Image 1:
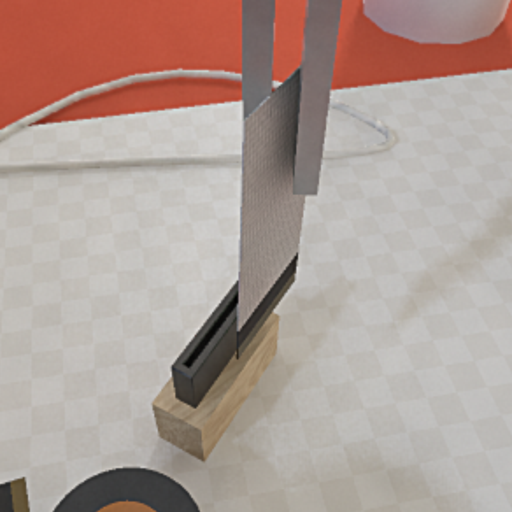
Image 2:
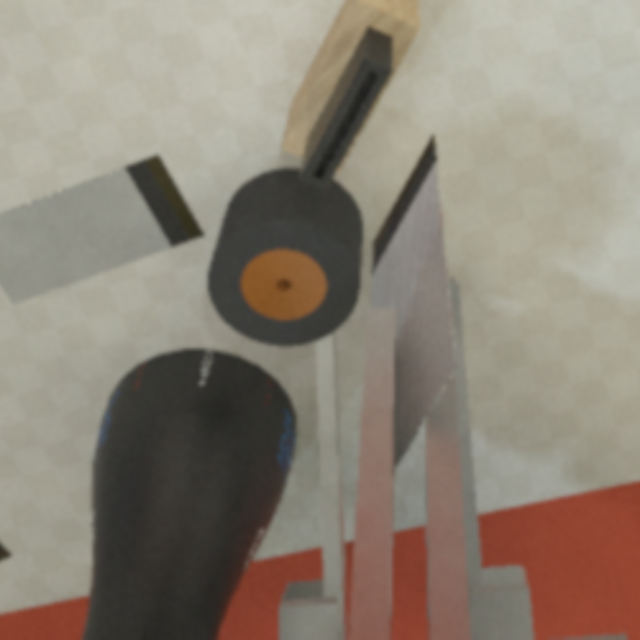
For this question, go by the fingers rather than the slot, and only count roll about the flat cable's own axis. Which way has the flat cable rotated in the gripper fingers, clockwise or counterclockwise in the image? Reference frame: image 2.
Clockwise

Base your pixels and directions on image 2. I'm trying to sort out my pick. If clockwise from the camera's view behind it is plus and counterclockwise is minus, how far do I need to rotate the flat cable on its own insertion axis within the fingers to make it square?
-26.5°

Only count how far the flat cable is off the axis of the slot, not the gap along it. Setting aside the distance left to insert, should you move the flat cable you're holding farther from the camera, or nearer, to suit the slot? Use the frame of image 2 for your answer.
Nearer

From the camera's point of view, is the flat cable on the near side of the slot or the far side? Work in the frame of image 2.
The far side.

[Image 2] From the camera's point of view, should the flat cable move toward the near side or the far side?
Toward the near side.

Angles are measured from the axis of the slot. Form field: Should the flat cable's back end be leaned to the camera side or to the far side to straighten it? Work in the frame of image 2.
The back end should be leaned 2.7° to the far side.

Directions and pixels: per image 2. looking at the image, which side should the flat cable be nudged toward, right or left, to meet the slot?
left

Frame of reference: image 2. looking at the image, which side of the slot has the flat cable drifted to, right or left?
right
